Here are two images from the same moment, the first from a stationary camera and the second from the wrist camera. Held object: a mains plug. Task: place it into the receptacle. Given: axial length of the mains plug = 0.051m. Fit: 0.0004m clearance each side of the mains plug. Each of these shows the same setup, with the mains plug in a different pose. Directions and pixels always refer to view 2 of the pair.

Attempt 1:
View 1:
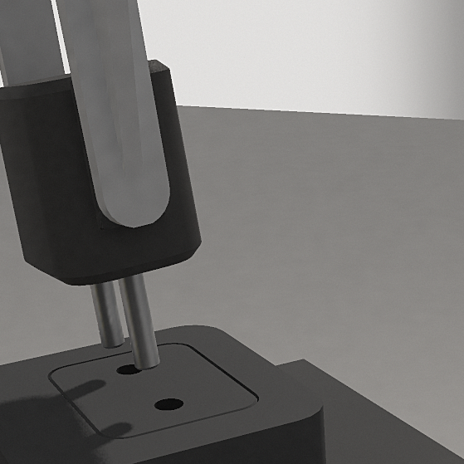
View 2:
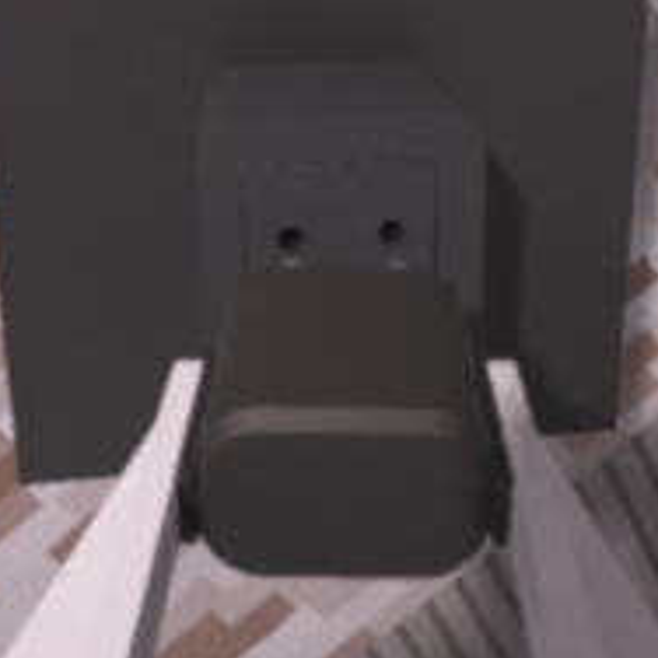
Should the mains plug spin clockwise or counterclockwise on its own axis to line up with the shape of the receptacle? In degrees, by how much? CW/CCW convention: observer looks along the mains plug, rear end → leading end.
1 degree counterclockwise
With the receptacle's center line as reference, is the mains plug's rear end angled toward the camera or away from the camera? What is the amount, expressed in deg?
2 degrees away

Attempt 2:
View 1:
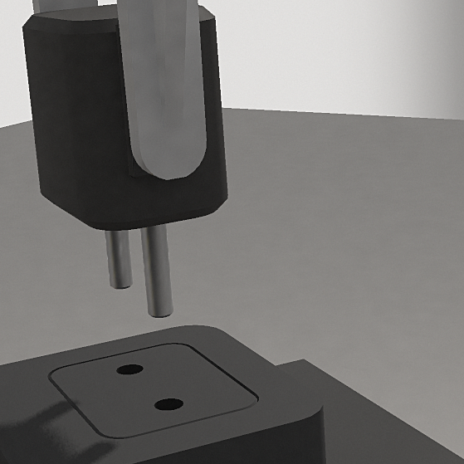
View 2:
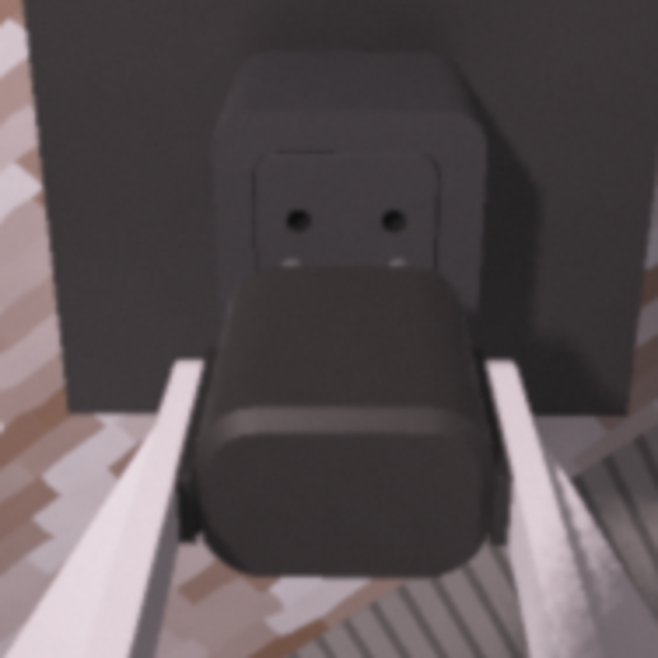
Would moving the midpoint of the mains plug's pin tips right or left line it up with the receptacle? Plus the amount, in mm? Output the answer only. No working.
0.0 mm
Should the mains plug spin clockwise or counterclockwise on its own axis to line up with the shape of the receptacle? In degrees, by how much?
0 degrees
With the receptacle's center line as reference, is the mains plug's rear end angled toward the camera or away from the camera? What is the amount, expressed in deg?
0 degrees

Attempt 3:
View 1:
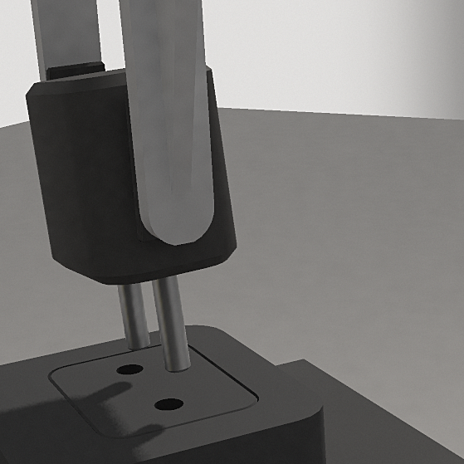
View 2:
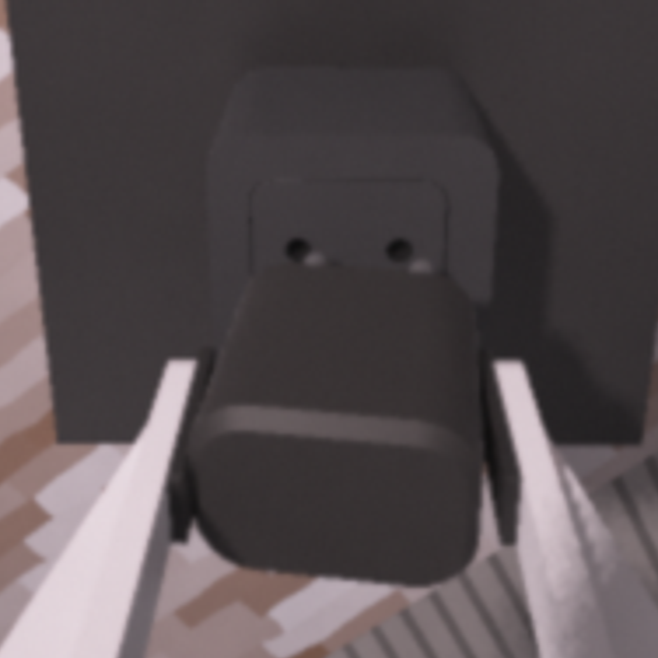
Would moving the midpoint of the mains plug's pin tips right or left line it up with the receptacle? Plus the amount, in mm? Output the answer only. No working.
3.7 mm left
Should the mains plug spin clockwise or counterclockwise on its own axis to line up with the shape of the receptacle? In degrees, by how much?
0 degrees
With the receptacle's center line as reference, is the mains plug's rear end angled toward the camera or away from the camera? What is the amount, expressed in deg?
1 degree away
